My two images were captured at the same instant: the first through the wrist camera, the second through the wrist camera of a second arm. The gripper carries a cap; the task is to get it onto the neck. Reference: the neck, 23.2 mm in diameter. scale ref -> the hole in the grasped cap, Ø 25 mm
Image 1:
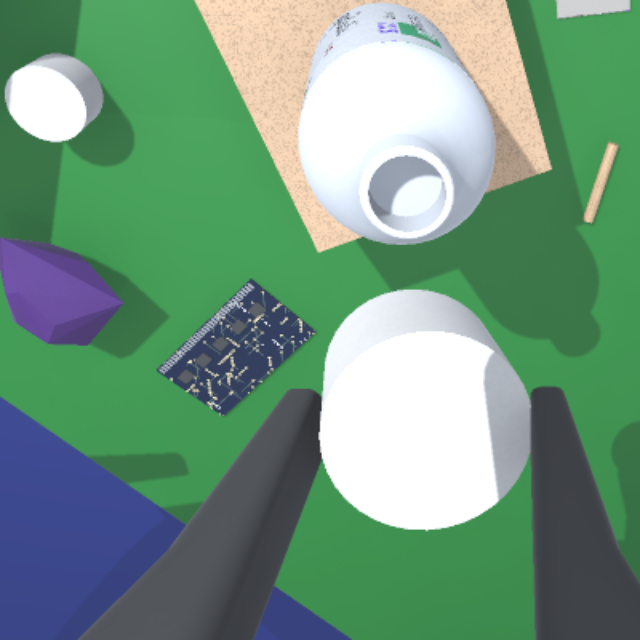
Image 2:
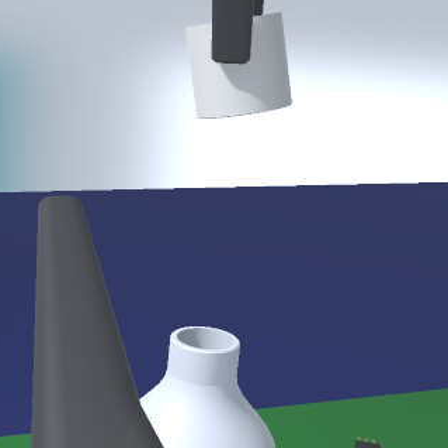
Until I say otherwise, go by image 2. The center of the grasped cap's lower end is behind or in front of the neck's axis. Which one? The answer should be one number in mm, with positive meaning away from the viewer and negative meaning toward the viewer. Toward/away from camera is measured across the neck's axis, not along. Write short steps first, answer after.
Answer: Image 2: leading end at (244, 110), neck at (205, 338)
Image 1: leading end at (413, 374), neck at (407, 194)
Let g be the gap along the axis, d the offset away from image 2's camera, and s the offset to the right in image 2
s ≈ 4.7 mm
In image 2 it looks 70.1 mm out along the axis: 0.93 g + 0.36 d = 70.1
In image 1 it looks -4.5 mm across the axis (right is positive): 1.0 d - 0.01 s = -4.5
Solving: g = 77.1 mm, d = -4.5 mm
Answer: -4.5

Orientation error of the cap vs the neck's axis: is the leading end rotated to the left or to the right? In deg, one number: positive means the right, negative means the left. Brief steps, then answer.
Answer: Leading end at (244, 110)
10 mm back along its center line: (240, 78)
If it were straight, that would be at (247, 78)
The difference has a component of 7.5 px to the left
At about 3.32 px/mm, that's 7.5 / 3.32 = 2.3 mm
Its rear end leans asin(2.3 / 10) = 13° that way, so its leading end points to the right
Answer: 13

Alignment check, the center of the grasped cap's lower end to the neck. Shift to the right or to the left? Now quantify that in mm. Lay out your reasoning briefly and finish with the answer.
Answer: Leading end at (244, 110), neck at (205, 338)
Gap along the axis ≈ 76.9 mm
Pushed straight on, it lands at (219, 345)
Its miss has a component of 14.5 px to the right
Scale that way ≈ 3.06 px/mm
Offset = 14.5 / 3.06 = 4.7 mm
Answer: 4.7 mm left
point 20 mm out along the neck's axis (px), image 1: (413, 223)
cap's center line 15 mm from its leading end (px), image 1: (421, 404)
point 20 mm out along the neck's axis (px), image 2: (211, 281)
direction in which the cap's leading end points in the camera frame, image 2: [0.15, 0.97, 0.18]
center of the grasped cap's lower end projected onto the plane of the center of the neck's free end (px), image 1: (392, 216)

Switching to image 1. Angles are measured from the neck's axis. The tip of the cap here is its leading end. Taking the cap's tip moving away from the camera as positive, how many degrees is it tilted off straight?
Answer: 13°

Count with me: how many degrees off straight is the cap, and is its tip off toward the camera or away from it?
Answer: 13 degrees, away from the camera.
